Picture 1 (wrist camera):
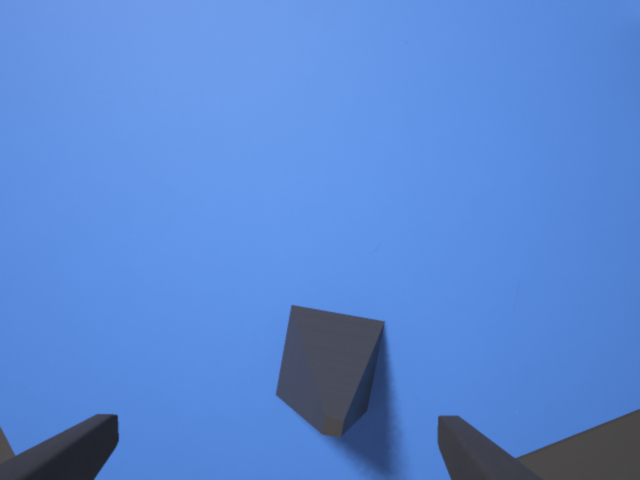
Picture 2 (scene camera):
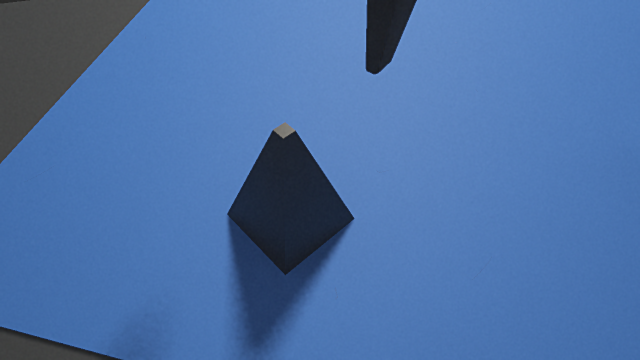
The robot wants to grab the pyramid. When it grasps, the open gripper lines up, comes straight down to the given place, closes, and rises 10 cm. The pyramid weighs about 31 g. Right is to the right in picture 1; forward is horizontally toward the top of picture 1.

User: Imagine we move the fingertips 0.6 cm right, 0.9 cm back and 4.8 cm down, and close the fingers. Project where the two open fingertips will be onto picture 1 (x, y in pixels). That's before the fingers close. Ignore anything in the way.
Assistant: (205, 376) and (413, 376)

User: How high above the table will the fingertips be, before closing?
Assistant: 3.5 cm

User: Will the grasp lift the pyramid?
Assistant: Yes

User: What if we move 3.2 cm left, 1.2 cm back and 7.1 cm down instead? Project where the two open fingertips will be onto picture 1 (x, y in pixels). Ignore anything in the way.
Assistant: (128, 359) and (306, 359)

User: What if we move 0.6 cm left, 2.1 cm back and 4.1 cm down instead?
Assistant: (163, 421) and (381, 422)

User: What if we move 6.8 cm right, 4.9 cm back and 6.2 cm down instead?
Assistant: (378, 461) and (565, 462)

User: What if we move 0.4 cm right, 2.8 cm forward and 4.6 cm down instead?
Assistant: (196, 270) and (413, 271)
